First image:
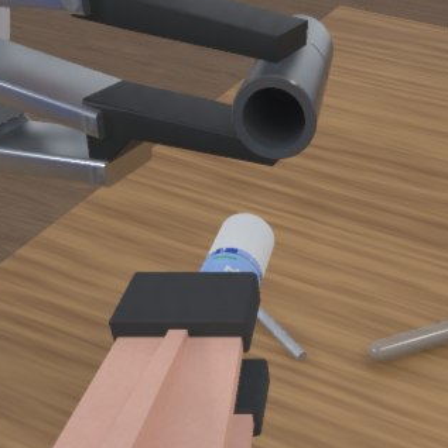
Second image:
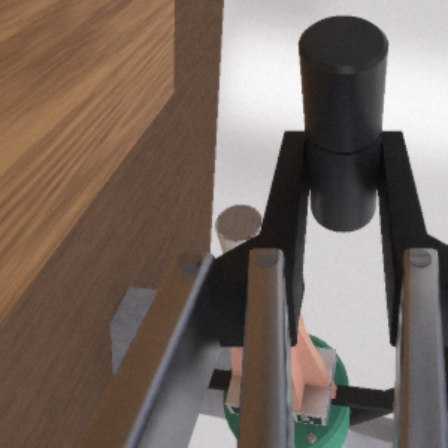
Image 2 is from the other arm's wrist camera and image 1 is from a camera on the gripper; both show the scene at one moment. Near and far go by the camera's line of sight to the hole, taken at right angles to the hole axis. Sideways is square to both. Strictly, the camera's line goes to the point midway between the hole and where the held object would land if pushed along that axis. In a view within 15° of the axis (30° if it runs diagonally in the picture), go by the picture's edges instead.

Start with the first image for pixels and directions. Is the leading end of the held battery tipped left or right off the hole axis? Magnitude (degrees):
right, 1.8 degrees
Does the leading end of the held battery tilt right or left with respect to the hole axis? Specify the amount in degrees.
right, 1.8 degrees
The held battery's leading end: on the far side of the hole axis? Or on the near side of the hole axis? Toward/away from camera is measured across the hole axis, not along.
far side
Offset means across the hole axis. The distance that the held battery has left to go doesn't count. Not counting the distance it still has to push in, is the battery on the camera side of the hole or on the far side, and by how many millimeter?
On the far side, 32.1 mm.
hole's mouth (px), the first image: [273, 119]
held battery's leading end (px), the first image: [247, 237]
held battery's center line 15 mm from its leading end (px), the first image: [235, 266]
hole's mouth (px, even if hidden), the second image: [343, 205]
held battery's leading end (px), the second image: [238, 222]
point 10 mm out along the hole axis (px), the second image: [343, 223]
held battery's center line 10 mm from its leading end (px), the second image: [243, 240]
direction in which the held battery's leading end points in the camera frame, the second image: [-0.01, -0.65, -0.76]
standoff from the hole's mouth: 0.12 cm
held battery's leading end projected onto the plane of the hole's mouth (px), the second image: [237, 220]
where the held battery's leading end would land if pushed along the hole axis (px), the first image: [248, 235]
